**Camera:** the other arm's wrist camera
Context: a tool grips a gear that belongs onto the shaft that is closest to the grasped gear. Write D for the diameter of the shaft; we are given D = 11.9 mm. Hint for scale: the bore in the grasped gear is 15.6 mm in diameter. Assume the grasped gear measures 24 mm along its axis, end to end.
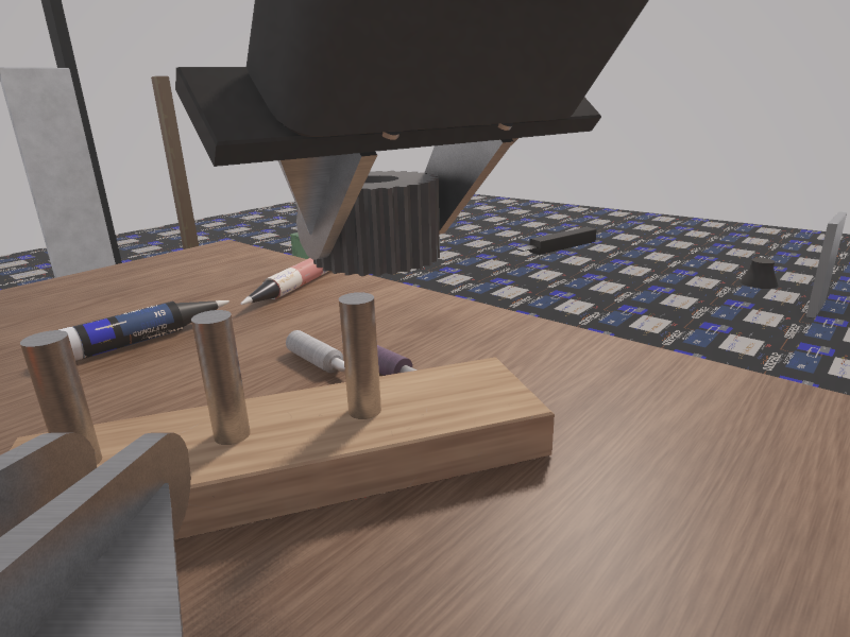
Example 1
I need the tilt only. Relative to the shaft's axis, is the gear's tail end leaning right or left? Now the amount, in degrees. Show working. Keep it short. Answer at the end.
Leading end at [377, 257]
20 mm back along its center line: [373, 191]
If it were straight, that would be at [373, 191]
The difference has a component of 0.0 px right
At about 3.43 px/mm, that's 0.0 / 3.43 = 0.0 mm
Its tail end leans asin(0.0 / 20) = 0° that way
=> 0°
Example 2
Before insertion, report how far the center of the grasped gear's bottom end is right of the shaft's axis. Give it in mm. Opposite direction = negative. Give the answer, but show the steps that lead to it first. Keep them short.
Leading end at [377, 257], shaft at [356, 298]
Gap along the axis ≈ 17.0 mm
Pushed straight on, it lands at [380, 309]
Its miss has a component of 23.0 px right
Scale that way ≈ 3.08 px/mm
Offset = 23.0 / 3.08 = 7.5 mm
=> 7.5
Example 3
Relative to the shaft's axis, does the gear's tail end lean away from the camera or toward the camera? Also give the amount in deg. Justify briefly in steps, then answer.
If it were straight, the gear would be seen about 75° from end-on
It's seen about 75° from end-on
Its tail end leans 75 - 75 = 0°
=> 0°
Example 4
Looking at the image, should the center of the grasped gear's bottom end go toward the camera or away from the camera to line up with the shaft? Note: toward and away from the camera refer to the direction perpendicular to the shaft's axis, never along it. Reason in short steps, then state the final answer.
Leading end at [377, 257], shaft at [356, 298]
Gap along the axis ≈ 17.0 mm
Pushed straight on, it lands at [380, 309]
Its miss has a component of 12.8 px toward the camera
Scale that way ≈ 1.04 px/mm
Offset = 12.8 / 1.04 = 12.3 mm
=> Away
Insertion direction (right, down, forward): [0.03, 0.93, 0.37]
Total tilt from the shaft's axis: 0°
